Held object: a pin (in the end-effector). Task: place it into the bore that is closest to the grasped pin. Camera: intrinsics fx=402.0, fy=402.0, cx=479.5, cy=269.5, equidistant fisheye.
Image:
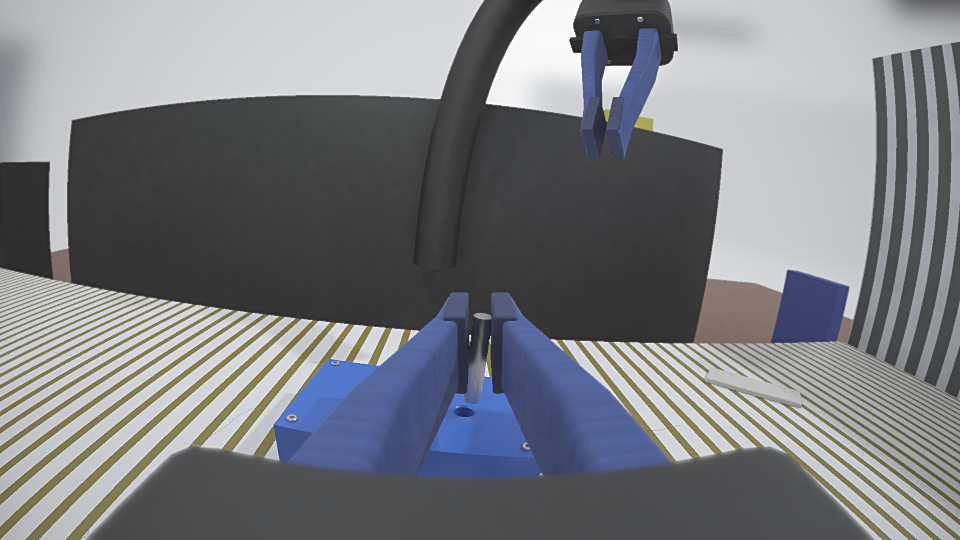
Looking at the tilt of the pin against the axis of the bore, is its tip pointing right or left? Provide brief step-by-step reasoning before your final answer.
Tip at (471, 399)
30 mm back along its center line: (481, 330)
If it were straight, that would be at (478, 329)
The difference has a component of 2.6 px right
At about 2.67 px/mm, that's 2.6 / 2.67 = 1.0 mm
Its top leans asin(1.0 / 30) = 2° that way, so its tip points left
So: Left
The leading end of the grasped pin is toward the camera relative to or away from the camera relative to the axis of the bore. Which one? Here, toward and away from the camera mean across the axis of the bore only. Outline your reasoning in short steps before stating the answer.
Tip at (471, 399), bore at (464, 410)
Gap along the axis ≈ 7.2 mm
Pushed straight in, it lands at (470, 414)
Its miss has a component of 2.7 px toward the camera
Scale that way ≈ 1.24 px/mm
Offset = 2.7 / 1.24 = 2.2 mm
So: Toward
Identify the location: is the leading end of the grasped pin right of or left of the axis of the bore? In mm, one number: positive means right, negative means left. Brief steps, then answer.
Tip at (471, 399), bore at (464, 410)
Gap along the axis ≈ 7.2 mm
Pushed straight in, it lands at (470, 414)
Its miss has a component of 6.3 px right
Scale that way ≈ 2.44 px/mm
Offset = 6.3 / 2.44 = 2.6 mm
So: 2.6
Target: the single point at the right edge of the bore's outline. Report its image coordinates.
(474, 411)
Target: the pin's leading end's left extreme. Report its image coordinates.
(462, 398)
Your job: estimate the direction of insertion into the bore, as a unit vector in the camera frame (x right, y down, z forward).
[-0.09, 0.98, 0.19]
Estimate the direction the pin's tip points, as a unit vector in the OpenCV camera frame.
[-0.13, 0.97, 0.21]
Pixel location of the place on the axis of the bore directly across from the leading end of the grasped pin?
(465, 396)
